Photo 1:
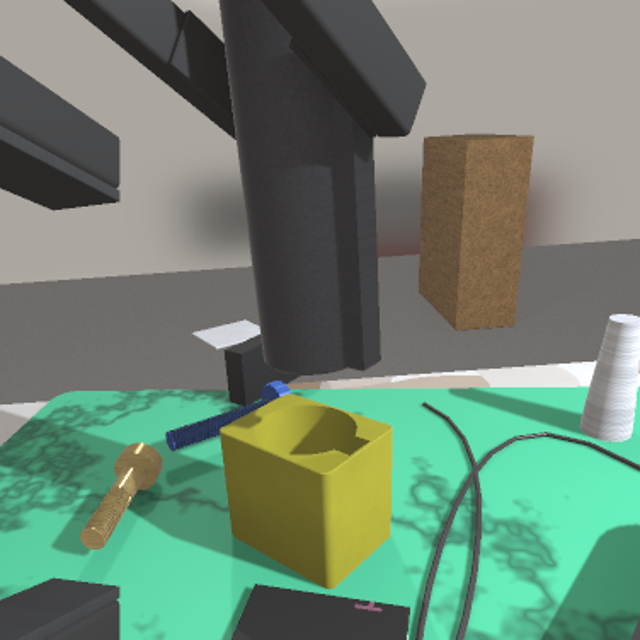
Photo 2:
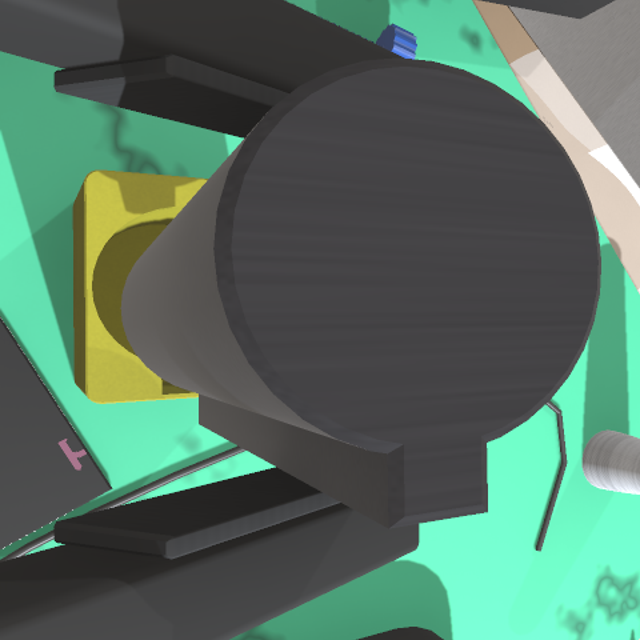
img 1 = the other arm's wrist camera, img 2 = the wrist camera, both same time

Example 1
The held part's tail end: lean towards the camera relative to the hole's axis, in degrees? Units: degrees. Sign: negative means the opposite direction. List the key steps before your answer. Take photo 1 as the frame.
If it were straight, the held part would be seen about 69° from end-on
It's seen about 68° from end-on
Its tail end leans 69 - 68 = 1° towards the camera, so its leading end points away from the camera
So: 1
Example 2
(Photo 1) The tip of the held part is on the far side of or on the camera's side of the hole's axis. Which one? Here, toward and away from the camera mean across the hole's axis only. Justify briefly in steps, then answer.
Leading end at [315, 355], hole at [304, 428]
Gap along the axis ≈ 33.1 mm
Pushed straight in, it lands at [318, 430]
Its miss has a component of 3.0 px towards the camera
Scale that way ≈ 1.15 px/mm
Offset = 3.0 / 1.15 = 2.6 mm
So: Camera's side
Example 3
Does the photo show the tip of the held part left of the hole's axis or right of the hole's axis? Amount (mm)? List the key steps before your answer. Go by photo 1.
Leading end at [315, 355], hole at [304, 428]
Gap along the axis ≈ 33.1 mm
Pushed straight in, it lands at [318, 430]
Its miss has a component of 14.0 px right
Scale that way ≈ 2.42 px/mm
Offset = 14.0 / 2.42 = 5.8 mm
So: 5.8 mm right
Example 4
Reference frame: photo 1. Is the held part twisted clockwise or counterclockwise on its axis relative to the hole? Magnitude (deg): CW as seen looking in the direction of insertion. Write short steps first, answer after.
Across its leading end, its midline runs from [274, 345] to [362, 366]
Matched to the hole, that would run from [273, 346] to [362, 365]
So it's rolled about 0°
So: 0 degrees
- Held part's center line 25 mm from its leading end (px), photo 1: [310, 292]
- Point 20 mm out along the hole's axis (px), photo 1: [302, 384]
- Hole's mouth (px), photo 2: [190, 287]
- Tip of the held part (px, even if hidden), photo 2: [222, 308]
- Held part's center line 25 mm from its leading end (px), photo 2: [242, 303]
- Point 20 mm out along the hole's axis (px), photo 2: [203, 284]
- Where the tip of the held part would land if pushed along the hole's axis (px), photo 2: [197, 310]
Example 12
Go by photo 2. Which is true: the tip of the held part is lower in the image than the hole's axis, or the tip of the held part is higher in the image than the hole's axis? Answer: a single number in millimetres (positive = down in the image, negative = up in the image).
6.1
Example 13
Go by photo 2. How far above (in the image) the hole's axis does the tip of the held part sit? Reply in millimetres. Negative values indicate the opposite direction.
-6.1
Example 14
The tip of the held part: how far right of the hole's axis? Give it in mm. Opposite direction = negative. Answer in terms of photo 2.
1.9
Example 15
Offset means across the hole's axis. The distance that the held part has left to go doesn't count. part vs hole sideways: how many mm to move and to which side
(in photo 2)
1.9 mm, left
